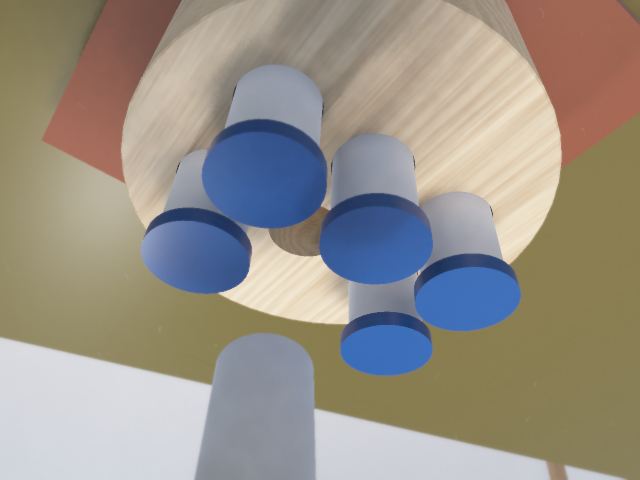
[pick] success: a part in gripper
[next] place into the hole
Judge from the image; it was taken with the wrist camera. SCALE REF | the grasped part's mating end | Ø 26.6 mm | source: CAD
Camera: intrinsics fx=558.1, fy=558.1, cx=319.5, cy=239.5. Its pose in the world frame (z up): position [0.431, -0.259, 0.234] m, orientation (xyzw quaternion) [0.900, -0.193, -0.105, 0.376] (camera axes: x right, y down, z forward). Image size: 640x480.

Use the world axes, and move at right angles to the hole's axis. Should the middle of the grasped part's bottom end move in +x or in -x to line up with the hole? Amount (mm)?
+x, 2.2 mm

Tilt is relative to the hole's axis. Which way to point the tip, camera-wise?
Toward the camera.

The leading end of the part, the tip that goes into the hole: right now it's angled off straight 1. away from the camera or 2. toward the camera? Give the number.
1

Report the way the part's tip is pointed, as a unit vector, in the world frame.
[-0.18, -0.22, -0.96]

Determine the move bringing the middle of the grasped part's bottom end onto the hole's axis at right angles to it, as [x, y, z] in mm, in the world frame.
[2.2, -12.0, 0.0]

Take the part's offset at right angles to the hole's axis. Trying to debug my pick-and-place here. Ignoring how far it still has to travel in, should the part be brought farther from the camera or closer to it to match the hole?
Farther

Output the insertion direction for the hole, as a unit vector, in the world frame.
[0.00, 0.00, -1.00]

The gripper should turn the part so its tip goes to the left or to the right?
So the tip goes to the right.

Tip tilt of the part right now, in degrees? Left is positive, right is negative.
+2°

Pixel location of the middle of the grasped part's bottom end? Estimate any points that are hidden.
[264, 368]

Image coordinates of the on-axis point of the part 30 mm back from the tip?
[257, 460]

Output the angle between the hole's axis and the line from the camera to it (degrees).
45°

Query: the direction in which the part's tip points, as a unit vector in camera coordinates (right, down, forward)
[-0.03, -0.50, 0.87]

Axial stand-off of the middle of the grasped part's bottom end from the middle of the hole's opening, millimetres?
63.8 mm

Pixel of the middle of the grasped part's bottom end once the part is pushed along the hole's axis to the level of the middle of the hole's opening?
[285, 210]
